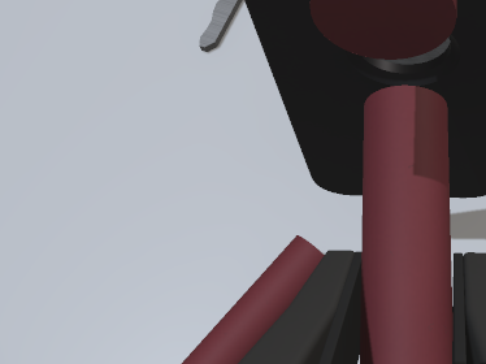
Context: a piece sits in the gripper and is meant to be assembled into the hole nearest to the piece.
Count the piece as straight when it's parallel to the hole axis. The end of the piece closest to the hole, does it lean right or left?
It leans left.

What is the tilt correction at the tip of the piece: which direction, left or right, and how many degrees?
Right, 2°

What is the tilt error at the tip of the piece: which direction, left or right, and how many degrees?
Left, 2°

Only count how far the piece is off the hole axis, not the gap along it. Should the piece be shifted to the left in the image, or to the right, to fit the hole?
It should be shifted to the left.

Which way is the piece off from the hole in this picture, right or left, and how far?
Right, 0.7 mm

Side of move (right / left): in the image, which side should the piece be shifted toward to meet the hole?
Left
